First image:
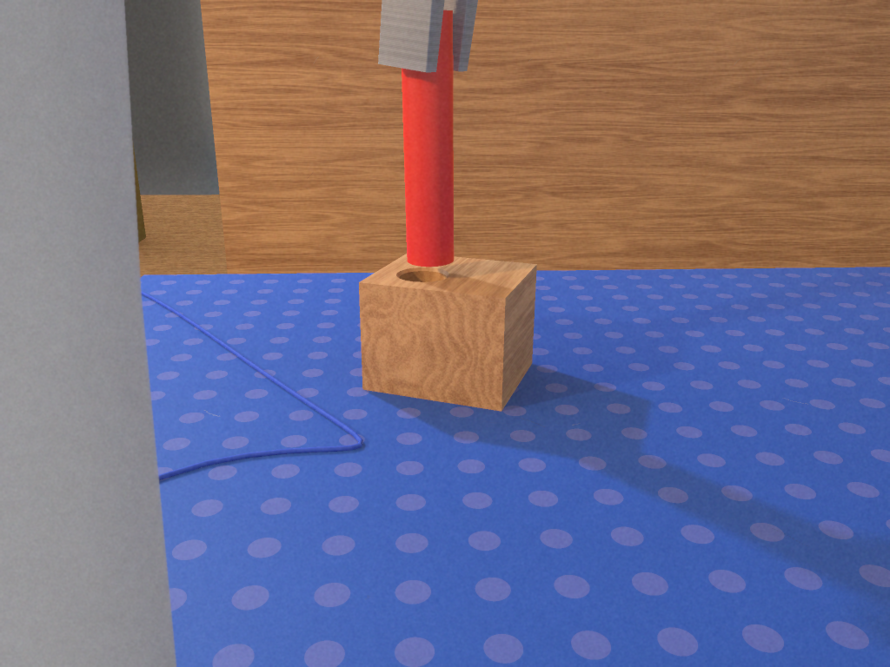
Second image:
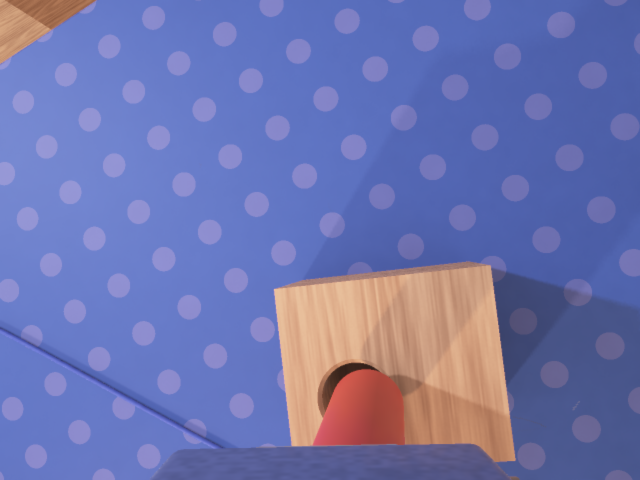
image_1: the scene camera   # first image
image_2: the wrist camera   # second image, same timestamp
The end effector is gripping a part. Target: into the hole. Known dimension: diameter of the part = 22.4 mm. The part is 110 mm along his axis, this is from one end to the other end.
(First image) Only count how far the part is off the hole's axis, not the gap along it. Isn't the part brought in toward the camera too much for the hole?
Yes
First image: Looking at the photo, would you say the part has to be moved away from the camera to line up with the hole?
Yes
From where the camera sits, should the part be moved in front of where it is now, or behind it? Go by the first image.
behind
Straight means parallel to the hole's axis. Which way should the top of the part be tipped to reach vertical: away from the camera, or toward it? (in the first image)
away
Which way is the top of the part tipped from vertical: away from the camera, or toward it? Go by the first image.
toward
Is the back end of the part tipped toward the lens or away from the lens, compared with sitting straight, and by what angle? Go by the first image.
Toward the lens, 2°
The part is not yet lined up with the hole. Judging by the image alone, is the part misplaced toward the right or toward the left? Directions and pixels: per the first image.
Toward the right
